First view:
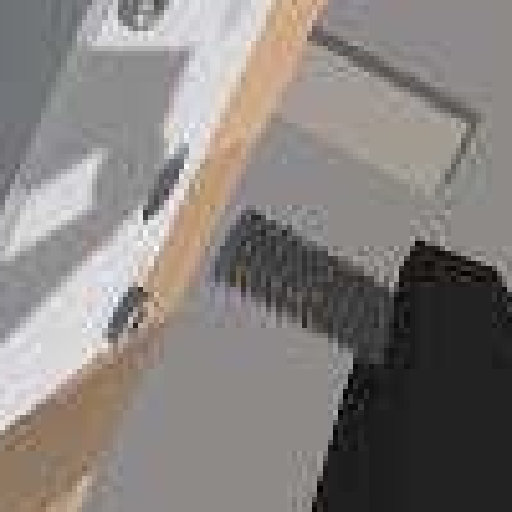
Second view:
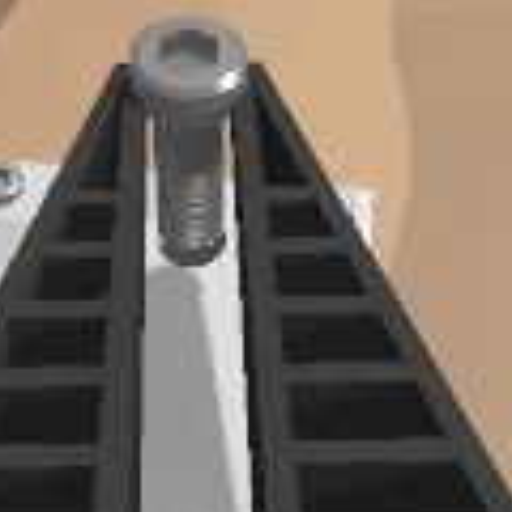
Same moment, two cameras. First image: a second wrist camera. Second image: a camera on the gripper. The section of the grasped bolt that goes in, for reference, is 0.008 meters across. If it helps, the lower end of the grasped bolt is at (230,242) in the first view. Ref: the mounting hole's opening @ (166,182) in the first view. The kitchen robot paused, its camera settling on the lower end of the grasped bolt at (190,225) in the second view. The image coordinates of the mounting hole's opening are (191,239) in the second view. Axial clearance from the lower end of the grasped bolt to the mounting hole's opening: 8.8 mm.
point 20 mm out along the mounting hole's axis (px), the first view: (352,283)
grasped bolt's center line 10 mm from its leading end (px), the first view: (326,294)
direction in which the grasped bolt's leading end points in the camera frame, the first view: [-0.88, -0.47, 0.09]
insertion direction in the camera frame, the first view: [-0.88, -0.47, 0.09]
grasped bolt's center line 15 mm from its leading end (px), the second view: (189,142)
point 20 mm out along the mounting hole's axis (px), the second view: (190,133)
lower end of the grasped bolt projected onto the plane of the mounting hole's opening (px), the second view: (191,269)
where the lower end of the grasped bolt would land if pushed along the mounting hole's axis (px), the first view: (147,197)

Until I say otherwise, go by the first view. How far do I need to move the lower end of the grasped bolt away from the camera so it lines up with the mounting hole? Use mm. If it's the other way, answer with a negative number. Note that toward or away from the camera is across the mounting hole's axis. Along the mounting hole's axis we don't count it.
4.2

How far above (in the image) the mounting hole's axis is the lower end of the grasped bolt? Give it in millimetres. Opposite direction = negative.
-2.1

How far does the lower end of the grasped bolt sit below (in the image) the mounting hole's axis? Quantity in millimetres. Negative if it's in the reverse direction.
2.1
